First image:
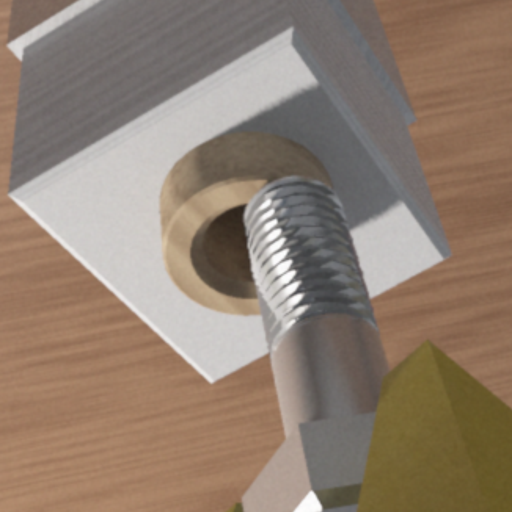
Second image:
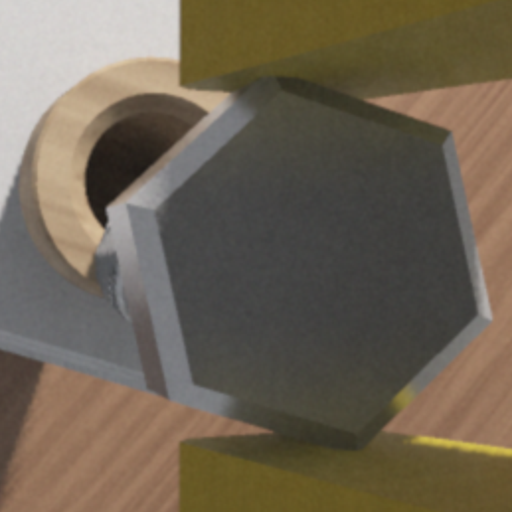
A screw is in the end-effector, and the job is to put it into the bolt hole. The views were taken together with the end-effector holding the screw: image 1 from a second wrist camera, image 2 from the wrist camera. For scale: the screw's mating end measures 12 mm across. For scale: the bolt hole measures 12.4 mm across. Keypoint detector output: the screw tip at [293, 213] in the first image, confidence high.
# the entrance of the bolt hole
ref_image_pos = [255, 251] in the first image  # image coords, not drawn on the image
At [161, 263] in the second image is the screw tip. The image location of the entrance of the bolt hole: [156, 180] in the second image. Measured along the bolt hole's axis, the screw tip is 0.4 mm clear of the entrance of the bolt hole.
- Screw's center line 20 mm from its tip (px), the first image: [321, 331]
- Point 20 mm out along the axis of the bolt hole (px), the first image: [273, 368]
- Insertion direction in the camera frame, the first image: [-0.21, -0.68, 0.71]
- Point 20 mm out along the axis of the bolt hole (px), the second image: [214, 164]
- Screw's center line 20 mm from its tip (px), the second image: [208, 263]
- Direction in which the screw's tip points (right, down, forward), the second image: [-0.17, 0.00, 0.99]
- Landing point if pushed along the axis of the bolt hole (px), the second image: [160, 263]
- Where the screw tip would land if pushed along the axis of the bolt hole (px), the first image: [292, 211]
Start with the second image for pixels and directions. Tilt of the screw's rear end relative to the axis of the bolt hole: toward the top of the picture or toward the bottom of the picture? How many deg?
0°
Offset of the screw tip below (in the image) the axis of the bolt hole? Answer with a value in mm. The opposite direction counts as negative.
7.3
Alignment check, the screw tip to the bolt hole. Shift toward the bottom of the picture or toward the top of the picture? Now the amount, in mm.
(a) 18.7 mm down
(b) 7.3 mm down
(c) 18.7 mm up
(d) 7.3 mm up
d
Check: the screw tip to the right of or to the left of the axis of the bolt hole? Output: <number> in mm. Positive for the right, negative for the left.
0.3
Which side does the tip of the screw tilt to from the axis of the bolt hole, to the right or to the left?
Right
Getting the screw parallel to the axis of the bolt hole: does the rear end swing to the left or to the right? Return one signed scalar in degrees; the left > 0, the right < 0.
-2
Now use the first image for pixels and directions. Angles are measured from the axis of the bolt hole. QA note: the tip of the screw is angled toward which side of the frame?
Left
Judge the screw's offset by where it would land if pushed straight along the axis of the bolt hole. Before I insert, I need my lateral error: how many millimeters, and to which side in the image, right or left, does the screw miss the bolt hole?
5.2 mm, right
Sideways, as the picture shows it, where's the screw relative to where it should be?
Too far right
